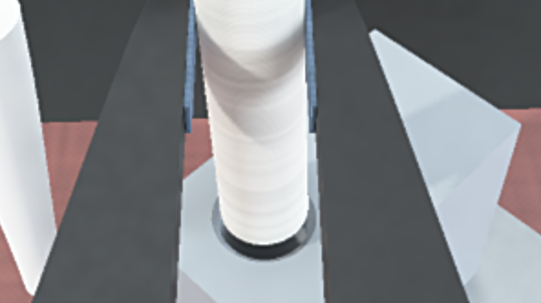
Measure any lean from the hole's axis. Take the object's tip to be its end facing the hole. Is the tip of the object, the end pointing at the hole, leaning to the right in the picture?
Yes
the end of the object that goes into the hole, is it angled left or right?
right
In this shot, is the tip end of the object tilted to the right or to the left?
It's tilted to the right.
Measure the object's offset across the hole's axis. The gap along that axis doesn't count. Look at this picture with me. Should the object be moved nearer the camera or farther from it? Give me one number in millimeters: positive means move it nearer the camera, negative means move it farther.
-2 mm
